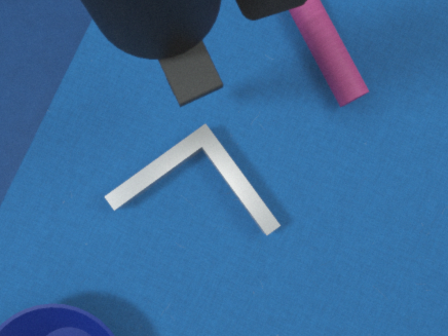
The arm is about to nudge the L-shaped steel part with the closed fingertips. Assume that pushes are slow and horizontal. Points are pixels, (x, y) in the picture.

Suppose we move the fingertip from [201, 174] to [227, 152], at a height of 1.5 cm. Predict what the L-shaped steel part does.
It slides along with almost no turn.
